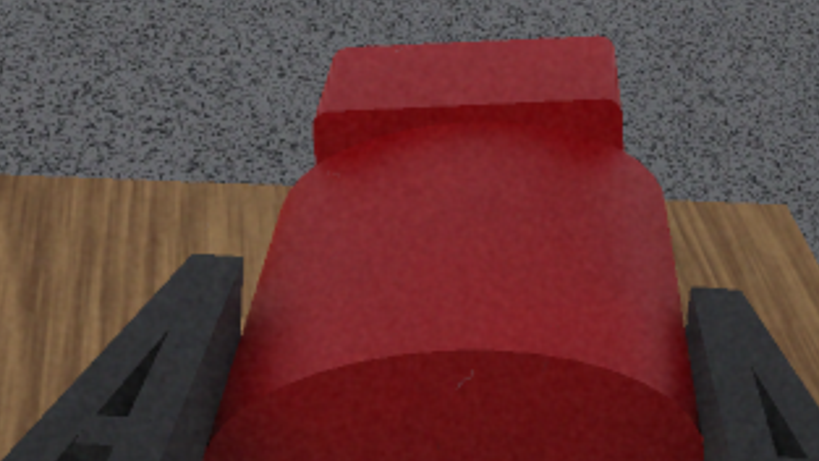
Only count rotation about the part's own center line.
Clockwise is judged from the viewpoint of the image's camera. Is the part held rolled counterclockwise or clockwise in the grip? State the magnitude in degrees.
Counterclockwise, 7°
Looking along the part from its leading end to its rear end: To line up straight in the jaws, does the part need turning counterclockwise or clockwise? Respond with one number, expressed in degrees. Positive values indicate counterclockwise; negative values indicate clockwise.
7
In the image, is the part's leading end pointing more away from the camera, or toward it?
Away
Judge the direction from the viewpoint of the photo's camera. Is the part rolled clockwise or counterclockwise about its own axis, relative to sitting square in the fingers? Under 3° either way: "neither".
Counterclockwise
